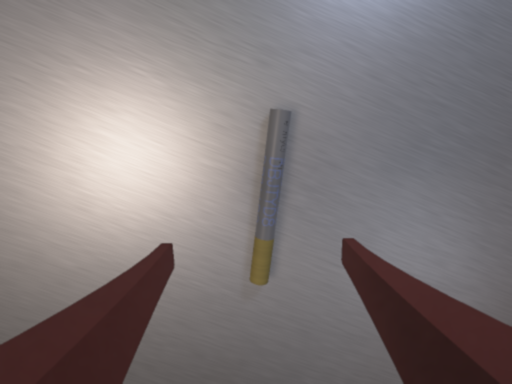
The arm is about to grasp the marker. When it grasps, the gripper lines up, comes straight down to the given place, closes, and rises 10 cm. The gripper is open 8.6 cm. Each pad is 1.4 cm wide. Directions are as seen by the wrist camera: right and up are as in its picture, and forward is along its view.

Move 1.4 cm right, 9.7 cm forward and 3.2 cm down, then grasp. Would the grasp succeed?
Yes.

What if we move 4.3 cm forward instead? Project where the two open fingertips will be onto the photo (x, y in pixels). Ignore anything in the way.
(192, 240) and (322, 236)

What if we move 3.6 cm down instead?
(173, 324) and (341, 320)
